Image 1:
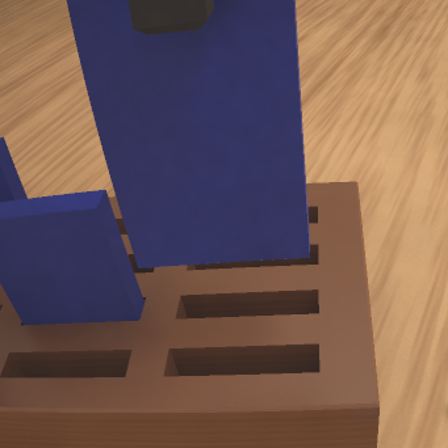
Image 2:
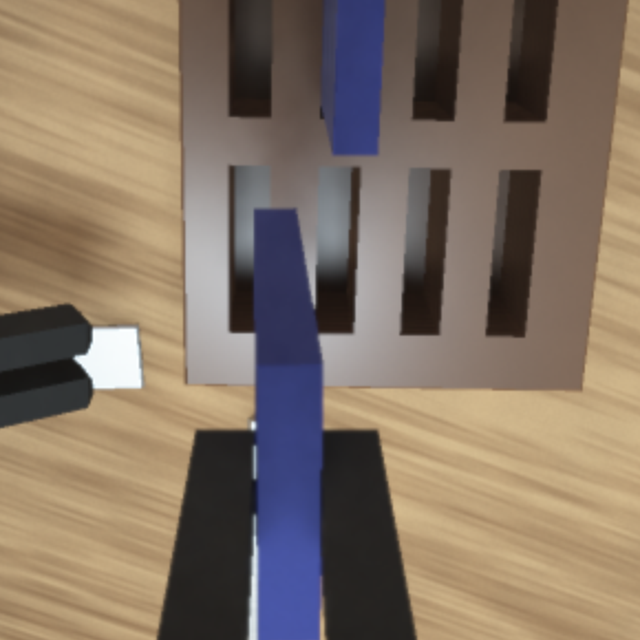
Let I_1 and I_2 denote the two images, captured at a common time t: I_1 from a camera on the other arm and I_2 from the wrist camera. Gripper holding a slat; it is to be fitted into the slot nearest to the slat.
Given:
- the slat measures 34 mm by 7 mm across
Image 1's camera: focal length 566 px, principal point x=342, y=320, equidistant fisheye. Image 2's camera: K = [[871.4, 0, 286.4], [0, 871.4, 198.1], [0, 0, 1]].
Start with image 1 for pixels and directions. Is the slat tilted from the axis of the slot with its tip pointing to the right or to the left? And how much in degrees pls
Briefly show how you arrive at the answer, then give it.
Tip at x=223, y=252
30 mm back along its center line: x=198, y=113
If it were straight, that would be at x=197, y=116
The difference has a component of 1.5 px to the right
At about 6.04 px/mm, that's 1.5 / 6.04 = 0.2 mm
Its back end leans asin(0.2 / 30) = 0° that way
=> 0°

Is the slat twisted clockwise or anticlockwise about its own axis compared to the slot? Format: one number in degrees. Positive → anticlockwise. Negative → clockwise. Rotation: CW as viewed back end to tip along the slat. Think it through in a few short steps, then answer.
Across its tip, its midline runs from x=142, y=257 to x=310, y=247
Matched to the slot, that would run from x=142, y=257 to x=310, y=248
So it's rolled about 1° anticlockwise
=> 1

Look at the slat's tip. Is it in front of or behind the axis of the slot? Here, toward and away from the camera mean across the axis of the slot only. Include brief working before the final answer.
Image 1: tip at x=223, y=252, slot at x=241, y=360
Image 2: tip at x=275, y=304, slot at x=249, y=251
Let g be the gap along the axis, d the offset away from image 1's camera, and s the offset to the right in image 1
s ≈ 1.4 mm
In image 1 it looks 21.4 mm out along the axis: 0.64 g + 0.77 d - 0.01 s = 21.4
In image 2 it looks 5.5 mm across the axis (right is positive): 0.93 d + 0.36 s = 5.5
Solving: g = 27.0 mm, d = 5.4 mm
=> behind

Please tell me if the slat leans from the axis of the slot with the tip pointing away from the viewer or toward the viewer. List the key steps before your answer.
If it were straight, the slat would be seen about 51° from end-on
It's seen about 53° from end-on
Its back end leans 53 - 51 = 2° away from the viewer, so its tip points toward the viewer
=> toward
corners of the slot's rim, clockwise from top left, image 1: x=169, y=348, x=319, y=343, x=319, y=372, x=163, y=376
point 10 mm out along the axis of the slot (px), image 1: x=234, y=330
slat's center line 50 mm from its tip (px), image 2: x=286, y=473
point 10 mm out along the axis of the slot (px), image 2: x=246, y=268
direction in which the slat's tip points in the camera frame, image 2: [-0.04, -0.27, 0.96]
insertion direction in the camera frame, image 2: [0.00, -0.27, 0.96]
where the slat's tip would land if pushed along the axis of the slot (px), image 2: x=277, y=251
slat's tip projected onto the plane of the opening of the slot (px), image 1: x=243, y=341
